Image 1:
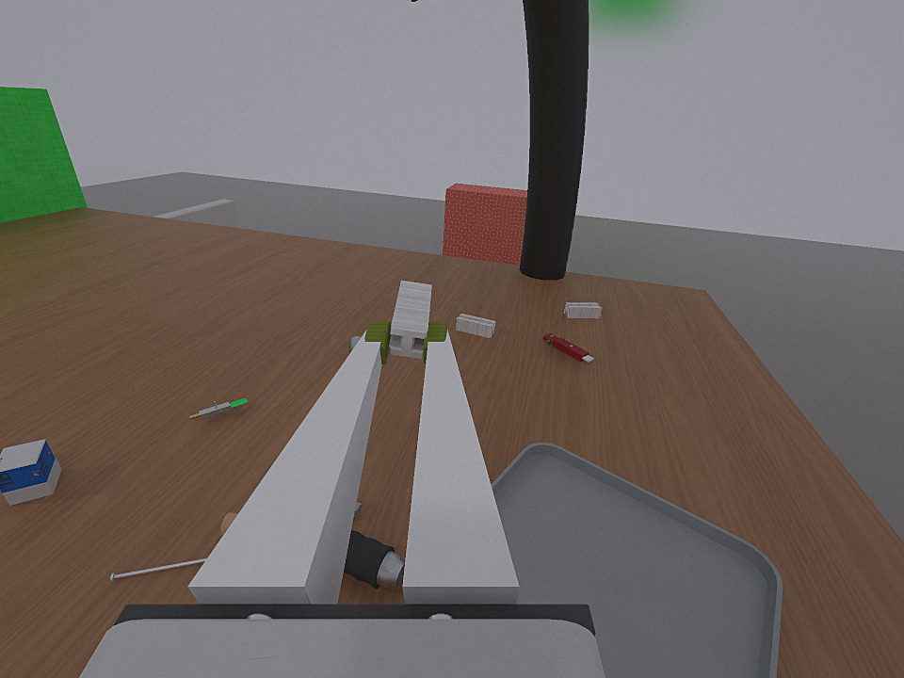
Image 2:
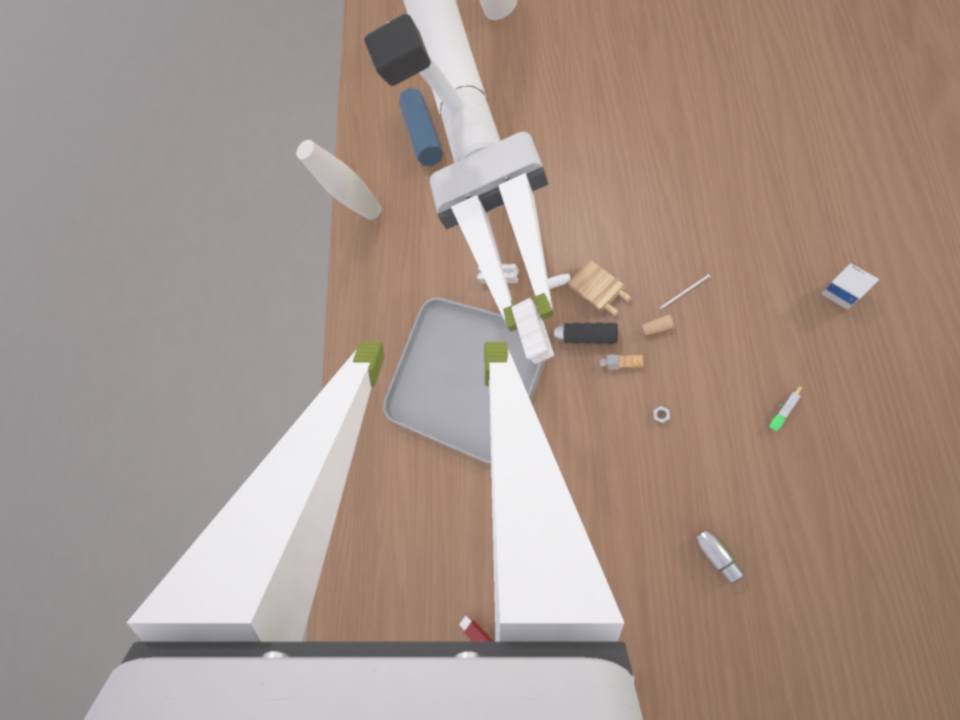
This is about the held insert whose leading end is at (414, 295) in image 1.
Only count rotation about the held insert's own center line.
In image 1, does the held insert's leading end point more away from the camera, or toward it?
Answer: Away
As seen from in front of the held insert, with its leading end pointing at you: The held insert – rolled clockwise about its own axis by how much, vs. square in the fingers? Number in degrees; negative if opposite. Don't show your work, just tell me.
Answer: -9.7
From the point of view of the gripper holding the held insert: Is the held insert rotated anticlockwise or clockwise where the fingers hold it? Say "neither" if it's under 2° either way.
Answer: Clockwise
